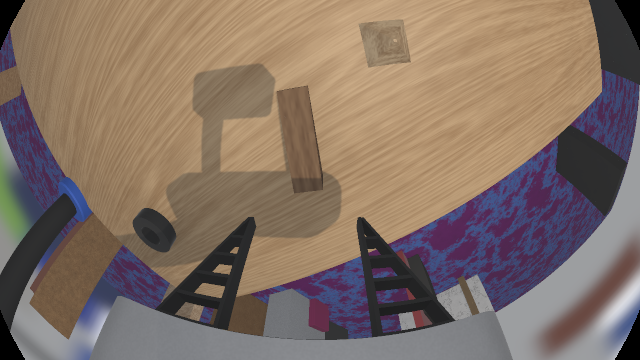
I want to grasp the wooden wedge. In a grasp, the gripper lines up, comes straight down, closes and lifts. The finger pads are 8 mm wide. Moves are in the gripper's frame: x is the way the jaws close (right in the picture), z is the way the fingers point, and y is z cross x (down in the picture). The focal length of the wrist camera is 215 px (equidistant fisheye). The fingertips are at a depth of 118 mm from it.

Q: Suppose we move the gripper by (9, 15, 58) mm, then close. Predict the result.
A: A finger catches its edge, and pushes it aside.

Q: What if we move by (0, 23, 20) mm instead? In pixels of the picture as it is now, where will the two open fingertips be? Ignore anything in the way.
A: (267, 226) and (350, 227)

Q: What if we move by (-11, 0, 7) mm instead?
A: (241, 213) and (336, 214)

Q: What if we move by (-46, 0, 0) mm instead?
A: (189, 218) and (274, 222)

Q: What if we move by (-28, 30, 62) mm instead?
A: (249, 198) and (312, 199)

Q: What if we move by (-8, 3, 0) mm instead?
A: (243, 225) and (342, 227)

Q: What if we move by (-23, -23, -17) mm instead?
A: (195, 208) and (313, 211)
